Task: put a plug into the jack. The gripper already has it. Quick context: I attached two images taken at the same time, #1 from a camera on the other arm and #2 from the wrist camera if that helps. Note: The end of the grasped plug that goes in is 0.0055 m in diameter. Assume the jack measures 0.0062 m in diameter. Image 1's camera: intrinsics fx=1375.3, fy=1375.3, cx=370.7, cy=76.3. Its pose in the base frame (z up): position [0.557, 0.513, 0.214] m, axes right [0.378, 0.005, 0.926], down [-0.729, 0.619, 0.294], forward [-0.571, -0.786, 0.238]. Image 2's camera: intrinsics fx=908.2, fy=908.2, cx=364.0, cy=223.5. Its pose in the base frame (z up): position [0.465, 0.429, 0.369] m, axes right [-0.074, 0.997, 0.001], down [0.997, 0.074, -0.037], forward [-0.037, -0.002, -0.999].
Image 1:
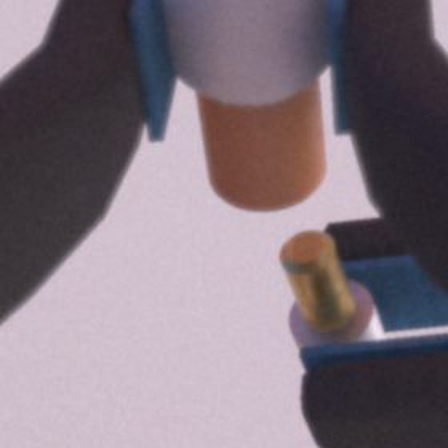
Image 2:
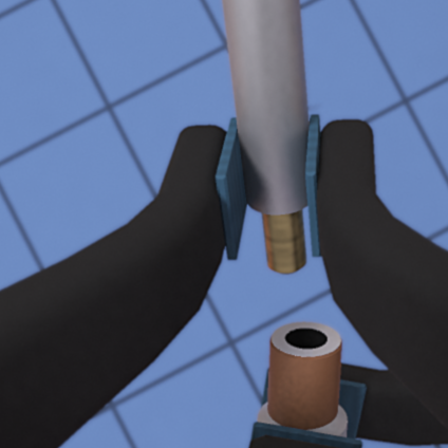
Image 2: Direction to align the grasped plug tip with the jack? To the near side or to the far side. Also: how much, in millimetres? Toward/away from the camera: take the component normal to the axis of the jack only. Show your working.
Image 2: tip at (287, 266), jack at (306, 338)
Image 1: tip at (304, 246), jack at (267, 172)
Let g be the gap along the axis, d the offset away from image 2's camera, and s the offset to the right in image 2
s ≈ -3.1 mm
In image 2 it looks 9.6 mm out along the axis: 0.87 g + 0.5 d + 0.01 s = 9.6
In image 1 it looks 2.7 mm across the axis (right is positive): -0.98 d - 0.21 s = 2.7
Solving: g = 12.3 mm, d = -2.1 mm
Final answer: 2.1 mm to the far side

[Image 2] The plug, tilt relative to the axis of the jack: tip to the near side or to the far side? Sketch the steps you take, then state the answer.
If it were straight, the plug would be seen about 65° from end-on
It's seen about 56° from end-on
Its rear end leans 65 - 56 = 9° to the near side, so its tip points to the far side
Final answer: Far side
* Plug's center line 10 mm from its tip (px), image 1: (328, 307)
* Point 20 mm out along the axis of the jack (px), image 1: (285, 324)
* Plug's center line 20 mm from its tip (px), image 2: (274, 134)
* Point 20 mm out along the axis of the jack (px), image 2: (312, 209)
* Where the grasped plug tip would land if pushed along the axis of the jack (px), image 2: (284, 345)
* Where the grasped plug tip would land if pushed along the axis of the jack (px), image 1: (295, 150)

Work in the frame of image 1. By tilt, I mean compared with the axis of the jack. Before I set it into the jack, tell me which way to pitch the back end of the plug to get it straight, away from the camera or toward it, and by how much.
Toward the camera by 5°

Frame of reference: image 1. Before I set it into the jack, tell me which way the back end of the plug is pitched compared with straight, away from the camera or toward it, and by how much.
Away from the camera by 5°
